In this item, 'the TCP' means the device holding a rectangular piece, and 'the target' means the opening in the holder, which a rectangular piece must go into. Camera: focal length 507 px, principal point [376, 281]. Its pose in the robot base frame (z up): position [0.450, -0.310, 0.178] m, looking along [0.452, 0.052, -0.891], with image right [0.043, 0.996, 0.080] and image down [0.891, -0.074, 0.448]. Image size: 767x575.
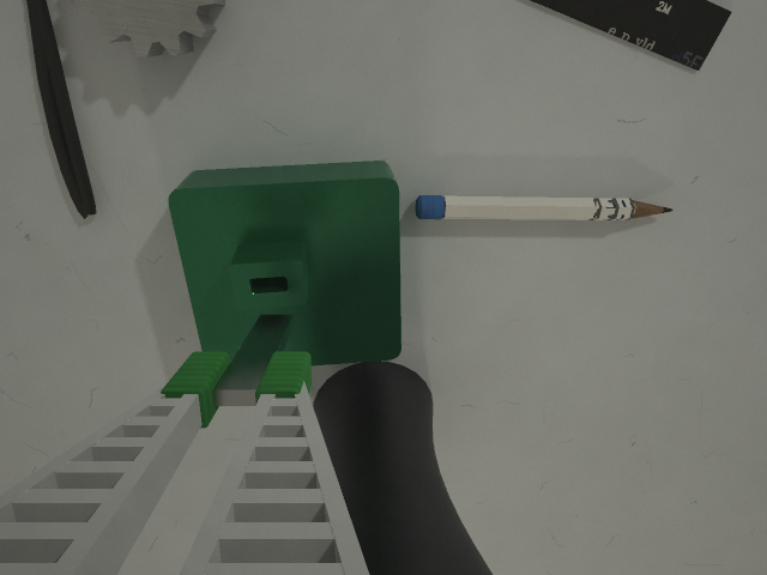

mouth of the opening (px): [268, 285]
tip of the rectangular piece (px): [277, 320]
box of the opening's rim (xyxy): [249, 277, 288, 294]
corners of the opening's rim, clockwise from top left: [249, 279], [286, 277], [288, 291], [251, 294]
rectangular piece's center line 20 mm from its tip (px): [262, 348]
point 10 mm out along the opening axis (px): [265, 301]
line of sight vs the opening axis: 28 degrees
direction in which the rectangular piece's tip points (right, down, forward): [0.00, -0.29, 0.96]
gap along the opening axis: 10.7 mm
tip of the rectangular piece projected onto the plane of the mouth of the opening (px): [280, 302]
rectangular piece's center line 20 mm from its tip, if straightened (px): [269, 360]
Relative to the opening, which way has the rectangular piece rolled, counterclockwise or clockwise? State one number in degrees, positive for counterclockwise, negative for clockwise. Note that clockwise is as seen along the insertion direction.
-2
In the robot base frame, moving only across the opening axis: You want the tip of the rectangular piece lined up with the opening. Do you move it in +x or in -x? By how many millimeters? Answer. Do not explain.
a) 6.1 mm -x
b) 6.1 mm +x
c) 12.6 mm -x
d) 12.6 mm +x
a
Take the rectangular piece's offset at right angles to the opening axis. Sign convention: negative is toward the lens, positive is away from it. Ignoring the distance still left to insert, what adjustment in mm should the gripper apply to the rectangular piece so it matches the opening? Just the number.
-4.9
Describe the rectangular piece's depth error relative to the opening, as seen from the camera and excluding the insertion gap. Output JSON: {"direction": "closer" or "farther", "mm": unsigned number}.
{"direction": "farther", "mm": 4.9}
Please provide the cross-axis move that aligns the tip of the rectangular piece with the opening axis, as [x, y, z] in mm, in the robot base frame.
[-6.1, -2.8, 0.0]
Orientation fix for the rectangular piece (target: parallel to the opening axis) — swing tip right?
no
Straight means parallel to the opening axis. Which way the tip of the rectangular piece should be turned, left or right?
It should be turned to the left.
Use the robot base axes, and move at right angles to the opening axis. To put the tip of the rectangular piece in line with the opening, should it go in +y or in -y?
-y
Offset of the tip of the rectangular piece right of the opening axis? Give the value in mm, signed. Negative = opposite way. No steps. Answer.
4.5
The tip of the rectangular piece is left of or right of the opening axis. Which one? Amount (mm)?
4.5 mm right
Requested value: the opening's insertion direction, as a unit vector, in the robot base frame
[0.00, 0.00, -1.00]
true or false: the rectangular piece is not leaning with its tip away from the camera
false
